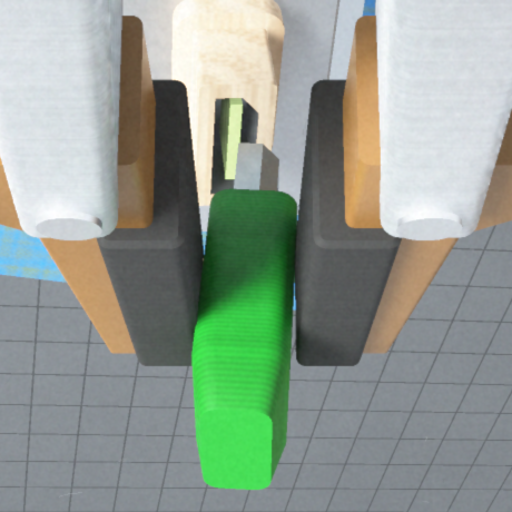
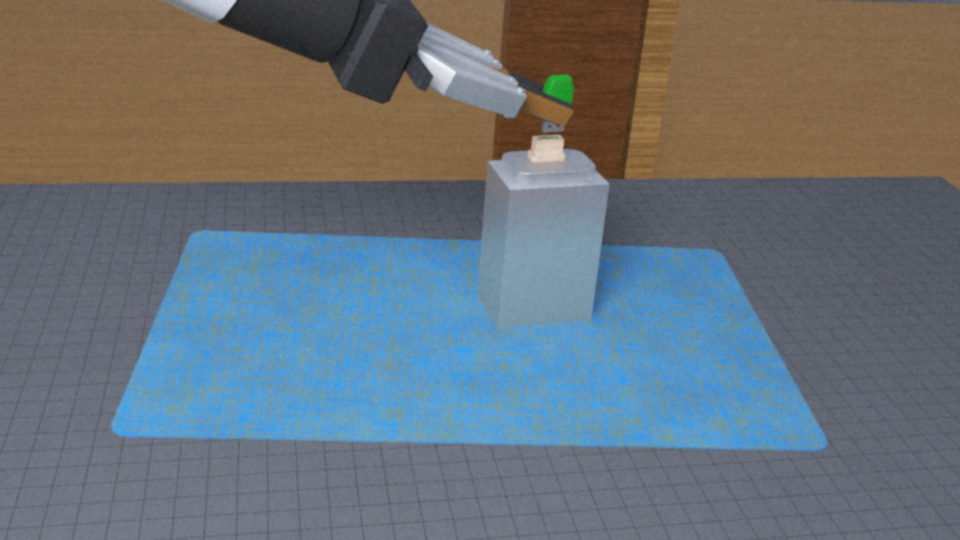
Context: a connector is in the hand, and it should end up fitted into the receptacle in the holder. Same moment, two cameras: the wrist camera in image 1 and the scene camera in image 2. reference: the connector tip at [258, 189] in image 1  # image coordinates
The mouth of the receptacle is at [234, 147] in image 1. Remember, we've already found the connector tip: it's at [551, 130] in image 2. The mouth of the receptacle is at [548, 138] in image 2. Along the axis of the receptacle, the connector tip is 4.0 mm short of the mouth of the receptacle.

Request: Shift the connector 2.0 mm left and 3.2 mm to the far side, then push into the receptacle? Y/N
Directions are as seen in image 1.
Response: No. That move goes the wrong way. Swing the connector's back end 9° right and 2° to the far side, pivoting on its tip. Turn it 3° clockwise, as seen from its back end. Shift the connector 2.0 mm left and 3.2 mm to the near side. Then slide it straight in.
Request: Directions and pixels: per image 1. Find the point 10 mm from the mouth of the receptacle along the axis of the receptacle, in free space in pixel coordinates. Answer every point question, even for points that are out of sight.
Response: [243, 209]
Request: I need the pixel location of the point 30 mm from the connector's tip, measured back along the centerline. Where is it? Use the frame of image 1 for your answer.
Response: [240, 399]
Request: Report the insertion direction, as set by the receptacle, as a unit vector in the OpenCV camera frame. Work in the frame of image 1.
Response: [-0.10, -0.76, 0.64]
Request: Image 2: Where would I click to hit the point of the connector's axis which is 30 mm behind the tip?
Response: [559, 87]
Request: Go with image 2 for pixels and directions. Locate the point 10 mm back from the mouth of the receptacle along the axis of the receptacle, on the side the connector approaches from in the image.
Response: [549, 122]
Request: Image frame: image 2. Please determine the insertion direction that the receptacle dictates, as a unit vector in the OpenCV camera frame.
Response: [-0.07, 0.89, 0.46]
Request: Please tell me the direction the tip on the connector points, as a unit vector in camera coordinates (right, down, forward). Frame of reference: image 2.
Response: [-0.11, 0.80, 0.60]
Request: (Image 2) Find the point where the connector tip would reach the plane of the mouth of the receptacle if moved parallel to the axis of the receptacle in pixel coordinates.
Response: [551, 136]
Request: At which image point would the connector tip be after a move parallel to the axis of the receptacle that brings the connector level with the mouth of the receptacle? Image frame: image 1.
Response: [255, 165]
